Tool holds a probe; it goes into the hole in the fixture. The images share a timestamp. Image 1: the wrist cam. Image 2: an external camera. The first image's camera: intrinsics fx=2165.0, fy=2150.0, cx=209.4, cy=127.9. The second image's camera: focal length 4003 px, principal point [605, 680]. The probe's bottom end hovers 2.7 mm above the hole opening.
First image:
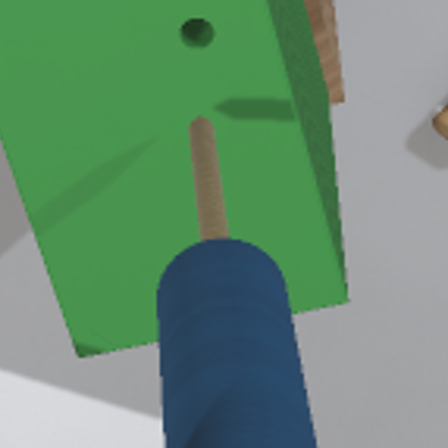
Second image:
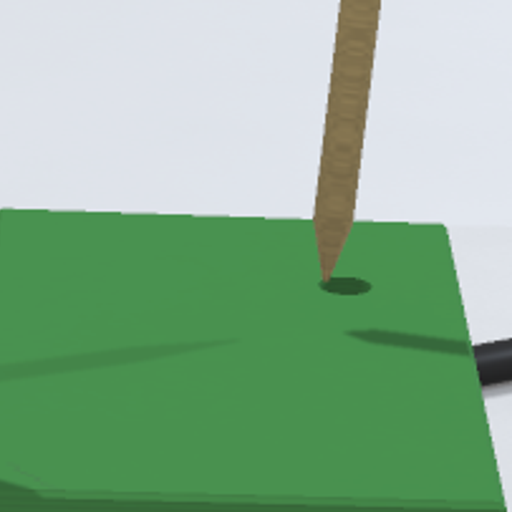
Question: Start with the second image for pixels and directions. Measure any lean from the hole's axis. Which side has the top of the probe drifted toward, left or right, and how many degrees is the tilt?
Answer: Right, 5°
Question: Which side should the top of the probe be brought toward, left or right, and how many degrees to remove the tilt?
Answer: Left, 5°
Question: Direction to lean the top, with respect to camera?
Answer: Toward the camera.
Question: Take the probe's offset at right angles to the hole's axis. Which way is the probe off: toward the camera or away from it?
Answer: Toward the camera, 6.9 mm.
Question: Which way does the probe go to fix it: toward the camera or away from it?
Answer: Away from the camera, 6.9 mm.
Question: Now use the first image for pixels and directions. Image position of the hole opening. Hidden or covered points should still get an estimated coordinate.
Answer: [197, 33]
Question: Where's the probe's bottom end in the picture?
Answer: [199, 117]
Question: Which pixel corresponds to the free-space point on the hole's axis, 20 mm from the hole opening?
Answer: [195, 149]
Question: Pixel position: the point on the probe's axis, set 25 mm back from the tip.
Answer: [212, 224]
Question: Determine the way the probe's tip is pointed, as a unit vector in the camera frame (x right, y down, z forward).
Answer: [-0.05, -0.34, 0.94]
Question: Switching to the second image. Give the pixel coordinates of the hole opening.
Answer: [345, 285]
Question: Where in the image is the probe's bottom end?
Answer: [325, 280]
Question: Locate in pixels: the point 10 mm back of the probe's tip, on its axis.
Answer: [348, 100]
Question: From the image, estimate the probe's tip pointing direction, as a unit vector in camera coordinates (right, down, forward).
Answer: [-0.14, 0.96, 0.26]
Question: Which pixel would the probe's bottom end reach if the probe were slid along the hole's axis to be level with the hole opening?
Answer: [323, 326]
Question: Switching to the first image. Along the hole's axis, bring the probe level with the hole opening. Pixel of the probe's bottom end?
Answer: [199, 102]
